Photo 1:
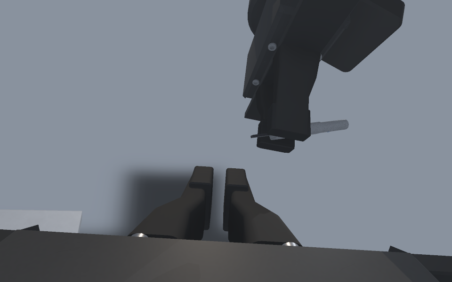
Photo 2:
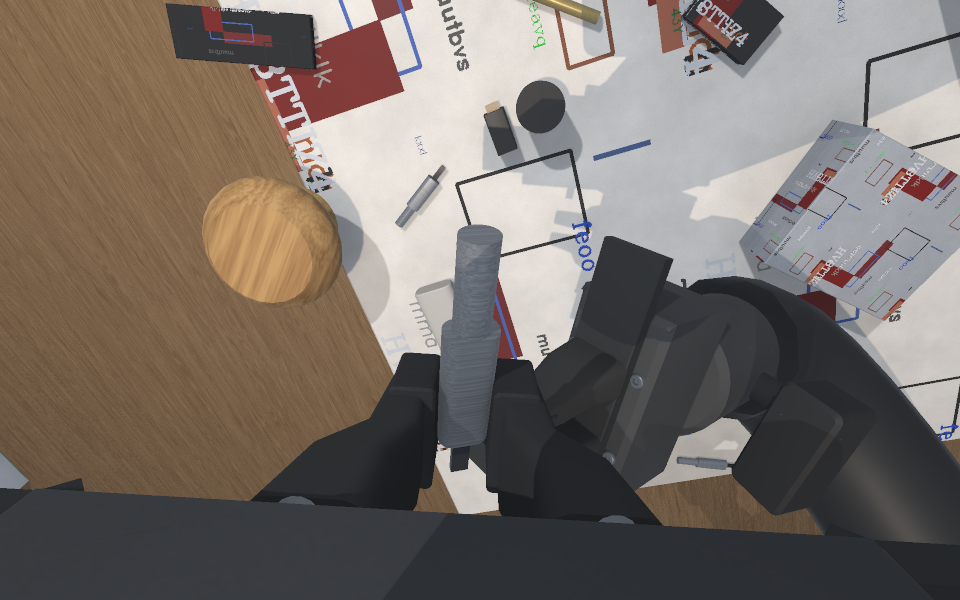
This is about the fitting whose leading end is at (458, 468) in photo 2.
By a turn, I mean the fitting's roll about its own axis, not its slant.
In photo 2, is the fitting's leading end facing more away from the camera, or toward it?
away
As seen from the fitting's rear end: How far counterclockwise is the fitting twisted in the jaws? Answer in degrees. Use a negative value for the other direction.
16
